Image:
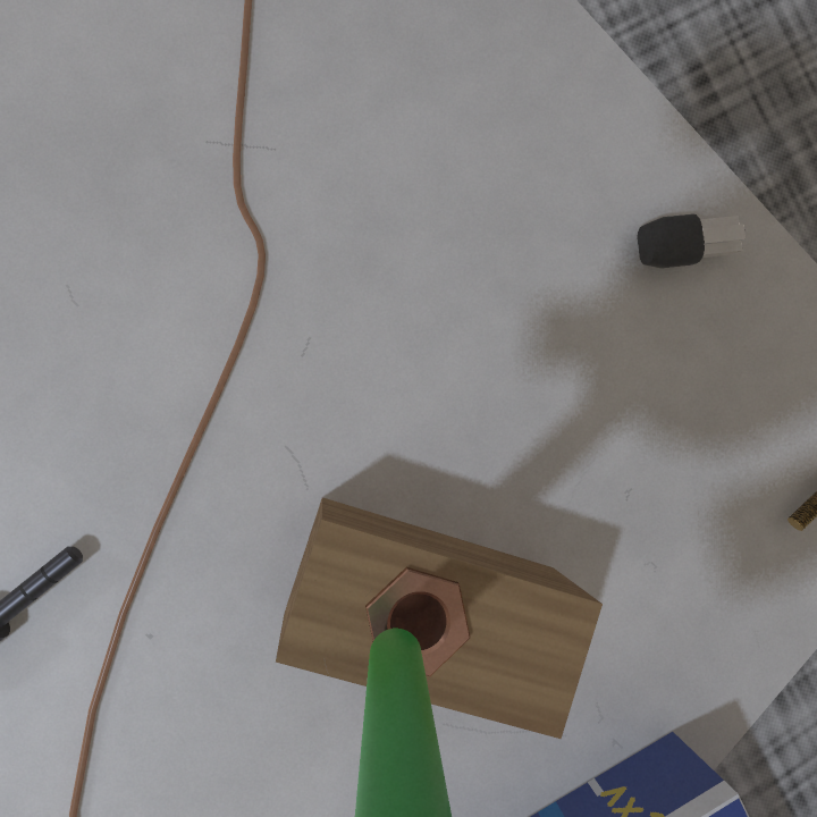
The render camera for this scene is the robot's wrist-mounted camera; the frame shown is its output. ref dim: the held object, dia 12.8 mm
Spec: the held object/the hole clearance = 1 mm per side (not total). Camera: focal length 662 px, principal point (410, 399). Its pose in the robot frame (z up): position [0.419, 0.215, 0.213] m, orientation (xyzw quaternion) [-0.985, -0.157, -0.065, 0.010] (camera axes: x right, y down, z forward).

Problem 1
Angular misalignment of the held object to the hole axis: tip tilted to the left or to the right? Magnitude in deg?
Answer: Right, 3°
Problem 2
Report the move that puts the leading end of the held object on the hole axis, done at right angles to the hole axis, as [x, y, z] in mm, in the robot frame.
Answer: [5.3, 6.5, 0.0]
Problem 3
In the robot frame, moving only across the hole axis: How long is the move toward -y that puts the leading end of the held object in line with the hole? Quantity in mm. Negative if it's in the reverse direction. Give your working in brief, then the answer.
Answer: Move to the right ≈ 8.2 mm, along [0.79, 0.61, 0.00]
Move further from the camera ≈ -1.9 mm, along [0.61, -0.79, 0.00]
y: 8.2 × 0.61 + -1.9 × -0.79 = 6.5 mm
Answer: -6.5
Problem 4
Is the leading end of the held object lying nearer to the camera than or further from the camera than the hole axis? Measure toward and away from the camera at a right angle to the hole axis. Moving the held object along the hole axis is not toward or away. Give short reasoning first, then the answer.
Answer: Tip at (395, 654), hole at (419, 623)
Gap along the axis ≈ 8.6 mm
Pushed straight in, it lands at (392, 642)
Its miss has a component of 7.3 px further from the camera
Scale that way ≈ 3.79 px/mm
Offset = 7.3 / 3.79 = 1.9 mm
Answer: Further
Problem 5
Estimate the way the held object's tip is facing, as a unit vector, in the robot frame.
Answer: [0.12, -0.06, -0.99]
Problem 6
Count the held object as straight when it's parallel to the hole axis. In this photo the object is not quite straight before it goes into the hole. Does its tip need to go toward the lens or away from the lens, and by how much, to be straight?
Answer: Toward the lens, 7°
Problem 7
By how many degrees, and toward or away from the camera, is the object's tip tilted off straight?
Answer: 7 degrees, away from the camera.
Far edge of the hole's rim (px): (428, 649)
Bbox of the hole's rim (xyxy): [390, 595, 447, 651]
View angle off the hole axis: 20°
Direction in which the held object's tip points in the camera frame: [-0.04, 0.10, 0.99]
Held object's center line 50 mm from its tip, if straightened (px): (427, 766)
